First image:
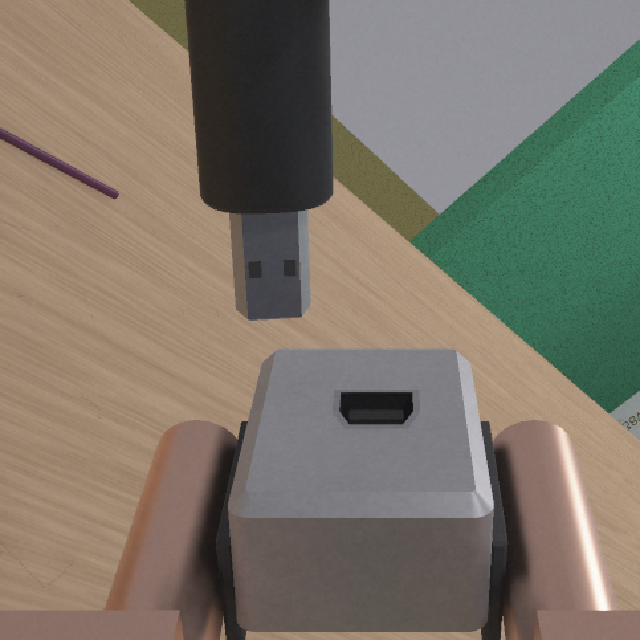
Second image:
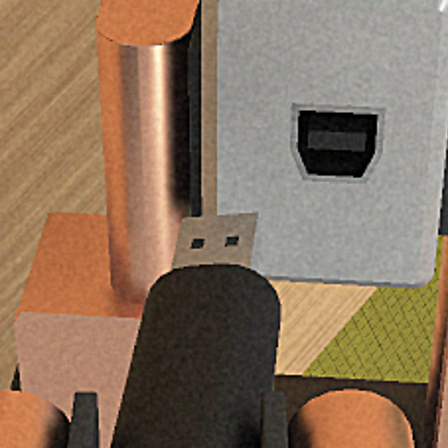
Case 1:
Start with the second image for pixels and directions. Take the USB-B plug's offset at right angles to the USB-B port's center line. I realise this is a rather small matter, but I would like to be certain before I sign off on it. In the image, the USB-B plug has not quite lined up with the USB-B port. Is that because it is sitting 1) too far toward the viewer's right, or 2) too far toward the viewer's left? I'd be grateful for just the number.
2
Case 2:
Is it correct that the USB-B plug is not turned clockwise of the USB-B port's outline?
Yes
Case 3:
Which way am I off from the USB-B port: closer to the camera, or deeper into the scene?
Deeper into the scene.
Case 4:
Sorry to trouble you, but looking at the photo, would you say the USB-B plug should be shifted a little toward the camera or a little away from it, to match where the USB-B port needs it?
toward
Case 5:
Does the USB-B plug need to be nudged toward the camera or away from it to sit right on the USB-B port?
Toward it
